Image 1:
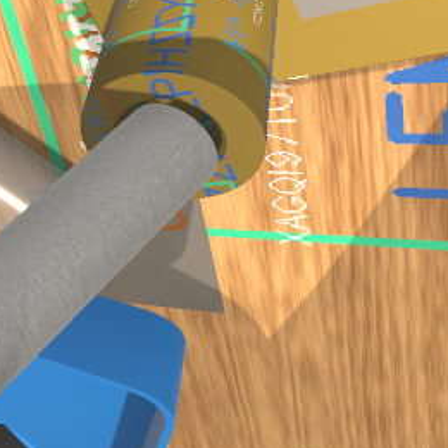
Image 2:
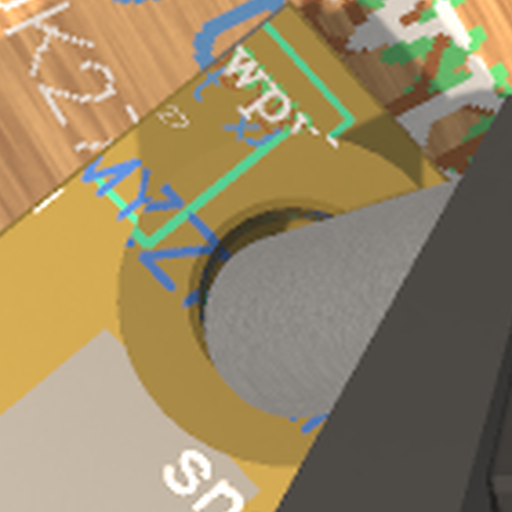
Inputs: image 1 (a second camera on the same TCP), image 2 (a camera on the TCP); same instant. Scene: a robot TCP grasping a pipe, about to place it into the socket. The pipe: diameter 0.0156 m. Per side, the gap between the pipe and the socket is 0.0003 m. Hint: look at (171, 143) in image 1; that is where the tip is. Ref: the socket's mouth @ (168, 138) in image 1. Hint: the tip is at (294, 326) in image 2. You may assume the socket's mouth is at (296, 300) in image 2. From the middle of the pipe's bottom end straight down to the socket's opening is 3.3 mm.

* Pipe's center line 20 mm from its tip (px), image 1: (100, 212)
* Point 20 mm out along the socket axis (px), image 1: (151, 226)
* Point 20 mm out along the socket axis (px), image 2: (297, 295)
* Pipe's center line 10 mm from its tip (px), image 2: (346, 315)
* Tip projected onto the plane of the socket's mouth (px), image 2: (294, 326)
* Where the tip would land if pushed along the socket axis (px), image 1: (174, 130)

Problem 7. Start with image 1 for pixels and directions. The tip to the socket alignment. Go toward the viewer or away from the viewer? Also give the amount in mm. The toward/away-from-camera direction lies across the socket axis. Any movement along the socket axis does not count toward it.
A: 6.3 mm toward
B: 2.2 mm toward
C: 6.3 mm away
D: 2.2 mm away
D

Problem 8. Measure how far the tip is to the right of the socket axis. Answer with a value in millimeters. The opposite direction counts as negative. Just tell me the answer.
0.7

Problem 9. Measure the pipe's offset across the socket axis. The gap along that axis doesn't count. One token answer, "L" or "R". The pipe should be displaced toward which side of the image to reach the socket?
L

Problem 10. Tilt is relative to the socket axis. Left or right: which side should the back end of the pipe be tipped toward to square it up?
Right

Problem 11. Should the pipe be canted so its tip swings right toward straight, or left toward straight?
Left

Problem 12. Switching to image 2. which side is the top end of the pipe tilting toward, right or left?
right

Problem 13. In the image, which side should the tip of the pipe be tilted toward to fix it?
Right
